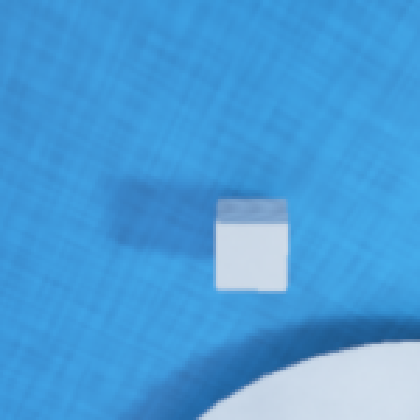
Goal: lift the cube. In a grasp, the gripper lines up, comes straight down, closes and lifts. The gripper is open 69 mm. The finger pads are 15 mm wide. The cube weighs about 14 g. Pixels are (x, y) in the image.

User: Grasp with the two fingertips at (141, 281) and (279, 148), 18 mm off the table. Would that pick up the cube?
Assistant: No
